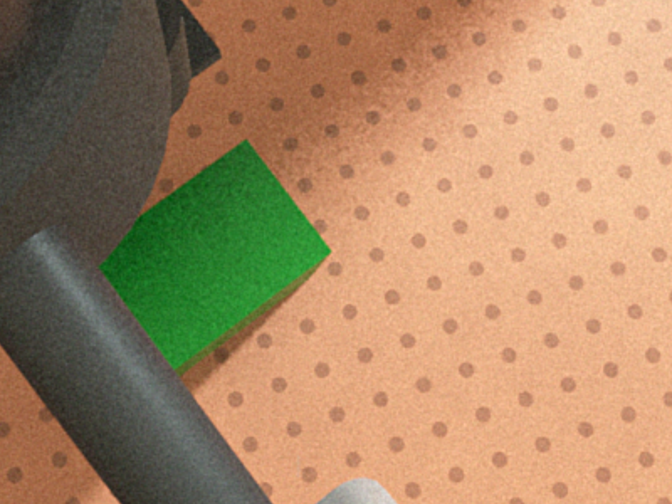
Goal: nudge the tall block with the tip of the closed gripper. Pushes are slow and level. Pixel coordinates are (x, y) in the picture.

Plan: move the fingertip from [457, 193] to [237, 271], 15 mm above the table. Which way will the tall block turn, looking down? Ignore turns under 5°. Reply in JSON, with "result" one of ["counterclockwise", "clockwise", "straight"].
{"result": "straight"}
